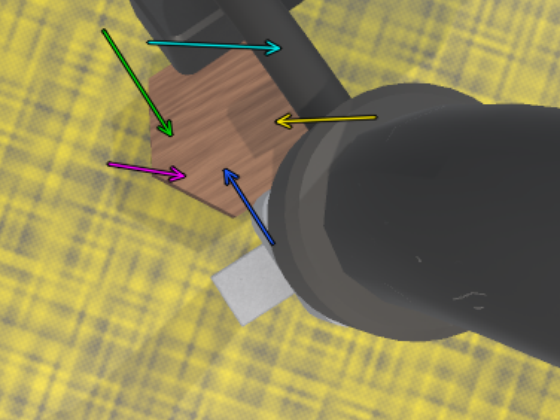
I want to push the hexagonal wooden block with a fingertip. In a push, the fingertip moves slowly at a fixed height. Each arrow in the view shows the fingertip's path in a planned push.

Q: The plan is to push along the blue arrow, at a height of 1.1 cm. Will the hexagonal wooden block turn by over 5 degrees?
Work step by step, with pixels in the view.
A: The push goes from [272, 243] to [225, 170].
In the view, it goes mostly up.
The center of mass is at [230, 125].
The push's line passes left of the center of mass.
Pushing up, left of the center of mass, turns it clockwise.
Answer: Yes.
